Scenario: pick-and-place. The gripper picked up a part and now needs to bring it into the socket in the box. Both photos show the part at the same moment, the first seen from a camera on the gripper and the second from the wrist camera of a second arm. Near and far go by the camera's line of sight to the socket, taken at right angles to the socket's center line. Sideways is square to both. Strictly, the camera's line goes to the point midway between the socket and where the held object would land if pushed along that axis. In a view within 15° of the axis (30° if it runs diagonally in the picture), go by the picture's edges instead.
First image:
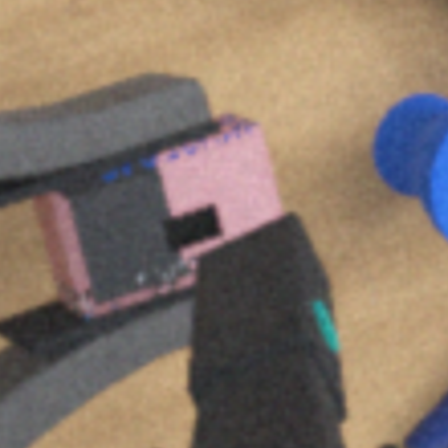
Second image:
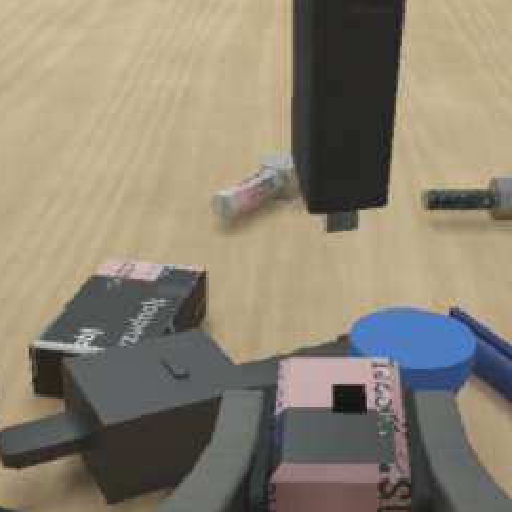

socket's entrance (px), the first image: (193, 228)
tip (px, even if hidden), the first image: (262, 254)
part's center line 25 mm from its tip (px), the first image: (264, 321)
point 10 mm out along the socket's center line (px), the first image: (215, 240)
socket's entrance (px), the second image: (349, 398)
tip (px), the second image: (336, 213)
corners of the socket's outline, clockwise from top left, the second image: (332, 383), (365, 384), (367, 413), (332, 413)
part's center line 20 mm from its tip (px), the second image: (341, 96)
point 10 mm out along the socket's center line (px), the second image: (349, 340)
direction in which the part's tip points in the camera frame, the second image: [-0.02, 0.73, 0.68]
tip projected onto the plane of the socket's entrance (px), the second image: (336, 398)
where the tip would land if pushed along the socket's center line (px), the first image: (189, 215)
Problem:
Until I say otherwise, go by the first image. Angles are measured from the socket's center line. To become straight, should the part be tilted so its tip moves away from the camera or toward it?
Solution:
It should be tilted so its tip moves toward the camera.
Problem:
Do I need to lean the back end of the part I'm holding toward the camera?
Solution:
No.
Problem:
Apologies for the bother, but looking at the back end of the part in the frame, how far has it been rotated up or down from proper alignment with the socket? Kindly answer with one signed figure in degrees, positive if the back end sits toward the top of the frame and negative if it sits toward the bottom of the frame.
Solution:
-16°
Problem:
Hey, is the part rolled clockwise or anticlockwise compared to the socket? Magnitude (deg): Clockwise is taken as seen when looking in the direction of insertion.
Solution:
12° anticlockwise
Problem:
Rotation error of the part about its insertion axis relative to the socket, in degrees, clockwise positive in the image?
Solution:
-12
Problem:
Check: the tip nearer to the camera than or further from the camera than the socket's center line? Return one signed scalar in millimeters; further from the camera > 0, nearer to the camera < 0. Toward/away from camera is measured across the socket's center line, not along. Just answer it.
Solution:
-1.3
